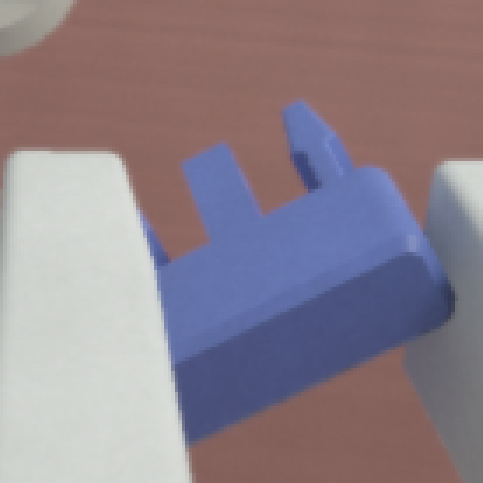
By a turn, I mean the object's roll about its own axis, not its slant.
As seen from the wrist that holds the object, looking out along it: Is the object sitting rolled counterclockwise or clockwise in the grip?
Counterclockwise

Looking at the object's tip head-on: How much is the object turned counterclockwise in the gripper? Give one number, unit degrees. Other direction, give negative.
-32
